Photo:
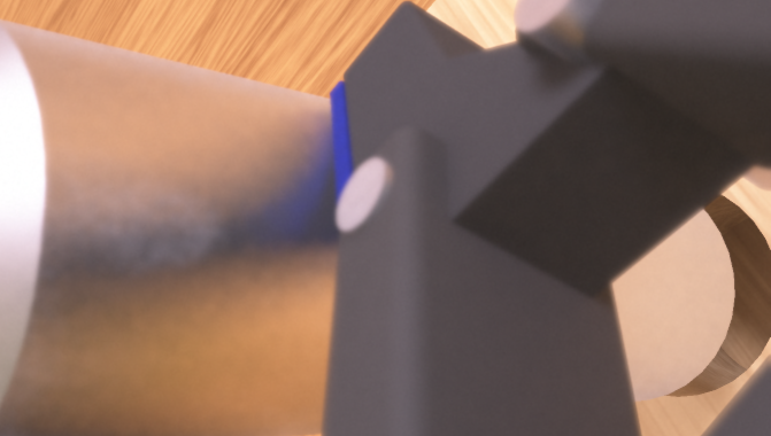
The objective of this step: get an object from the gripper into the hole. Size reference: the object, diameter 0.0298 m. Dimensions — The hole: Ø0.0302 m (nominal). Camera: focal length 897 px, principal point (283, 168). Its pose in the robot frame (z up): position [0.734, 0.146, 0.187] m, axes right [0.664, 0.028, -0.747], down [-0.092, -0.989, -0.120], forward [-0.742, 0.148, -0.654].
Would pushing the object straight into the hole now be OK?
Yes. It's lined up and straight, so push it straight in.
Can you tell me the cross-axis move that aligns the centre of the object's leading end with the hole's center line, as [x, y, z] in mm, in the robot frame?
[-0.1, 0.2, 0.0]
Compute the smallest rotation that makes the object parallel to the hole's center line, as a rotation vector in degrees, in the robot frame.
[0, 0, 0]
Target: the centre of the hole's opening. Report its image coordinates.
(664, 286)
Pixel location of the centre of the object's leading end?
(624, 285)
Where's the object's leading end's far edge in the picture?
(539, 279)
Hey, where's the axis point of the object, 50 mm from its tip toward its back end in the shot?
(367, 267)
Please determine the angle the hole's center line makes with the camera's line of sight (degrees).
26°
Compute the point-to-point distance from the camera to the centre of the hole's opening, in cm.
13.9 cm
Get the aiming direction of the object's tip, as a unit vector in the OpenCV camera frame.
[0.74, 0.12, 0.66]
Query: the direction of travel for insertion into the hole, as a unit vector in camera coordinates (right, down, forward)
[0.75, 0.12, 0.65]
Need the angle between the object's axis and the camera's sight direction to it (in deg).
28°
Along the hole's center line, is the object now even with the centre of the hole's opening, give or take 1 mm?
No
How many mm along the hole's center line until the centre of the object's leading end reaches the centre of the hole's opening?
12 mm
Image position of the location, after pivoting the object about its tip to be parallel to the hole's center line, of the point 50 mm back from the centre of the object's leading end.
(365, 267)
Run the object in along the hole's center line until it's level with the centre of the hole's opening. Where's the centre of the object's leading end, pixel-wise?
(665, 288)
